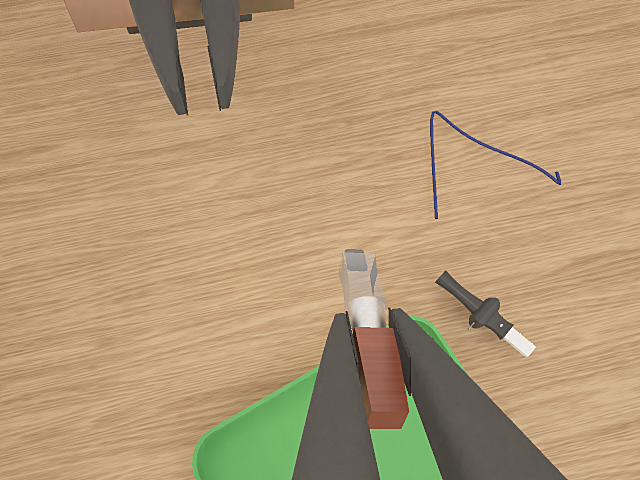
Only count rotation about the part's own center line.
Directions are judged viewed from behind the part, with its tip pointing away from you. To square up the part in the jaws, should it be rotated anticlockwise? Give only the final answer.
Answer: yes
